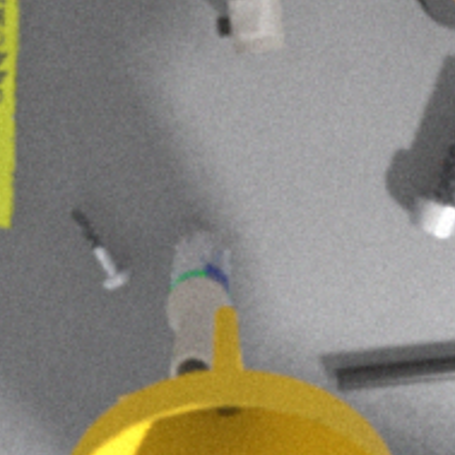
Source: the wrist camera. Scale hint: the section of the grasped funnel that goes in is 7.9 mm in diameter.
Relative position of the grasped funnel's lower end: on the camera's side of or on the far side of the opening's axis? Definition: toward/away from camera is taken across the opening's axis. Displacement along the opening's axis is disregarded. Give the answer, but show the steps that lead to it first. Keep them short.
Tip at [225, 315], opening at [193, 373]
Gap along the axis ≈ 0.3 mm
Pushed straight in, it lands at [225, 315]
Its miss has a component of 59.4 px towards the camera
Scale that way ≈ 3.15 px/mm
Offset = 59.4 / 3.15 = 18.9 mm
So: Camera's side
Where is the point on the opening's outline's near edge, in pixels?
[193, 357]
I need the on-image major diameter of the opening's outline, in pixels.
36
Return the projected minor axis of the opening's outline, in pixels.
31
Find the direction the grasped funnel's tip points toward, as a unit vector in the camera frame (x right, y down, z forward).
[-0.02, -0.50, 0.87]
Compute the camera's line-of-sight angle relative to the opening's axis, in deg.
29
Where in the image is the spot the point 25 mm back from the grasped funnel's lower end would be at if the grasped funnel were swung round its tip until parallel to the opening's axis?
[225, 357]
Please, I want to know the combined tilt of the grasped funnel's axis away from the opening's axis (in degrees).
2
